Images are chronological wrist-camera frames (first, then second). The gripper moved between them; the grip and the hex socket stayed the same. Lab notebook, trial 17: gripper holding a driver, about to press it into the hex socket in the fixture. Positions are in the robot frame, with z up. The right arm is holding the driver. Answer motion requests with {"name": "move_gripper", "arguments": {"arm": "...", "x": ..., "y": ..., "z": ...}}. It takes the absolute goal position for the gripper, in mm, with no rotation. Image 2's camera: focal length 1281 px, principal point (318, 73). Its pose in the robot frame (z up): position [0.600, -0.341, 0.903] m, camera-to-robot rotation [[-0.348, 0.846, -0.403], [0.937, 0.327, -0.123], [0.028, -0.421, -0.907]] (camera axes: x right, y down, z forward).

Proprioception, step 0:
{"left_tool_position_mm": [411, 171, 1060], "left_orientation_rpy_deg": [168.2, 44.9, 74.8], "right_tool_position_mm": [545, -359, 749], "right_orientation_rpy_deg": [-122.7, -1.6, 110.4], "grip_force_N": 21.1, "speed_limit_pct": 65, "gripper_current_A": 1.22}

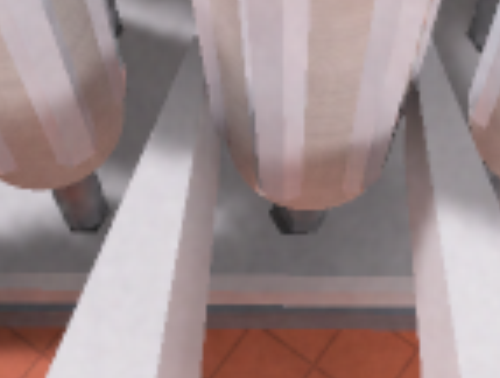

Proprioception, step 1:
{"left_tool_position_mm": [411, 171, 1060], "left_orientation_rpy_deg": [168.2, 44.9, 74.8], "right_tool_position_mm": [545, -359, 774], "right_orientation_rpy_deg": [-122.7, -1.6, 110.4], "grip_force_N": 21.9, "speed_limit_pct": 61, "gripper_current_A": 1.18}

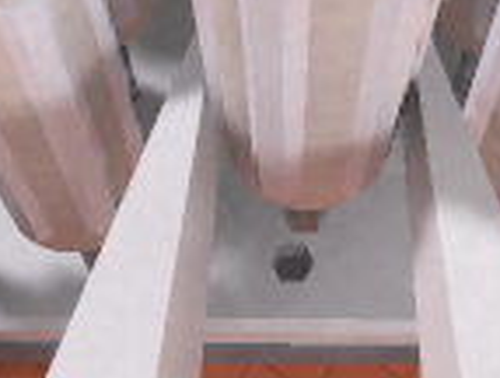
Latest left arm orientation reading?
[168.2, 44.9, 74.8]
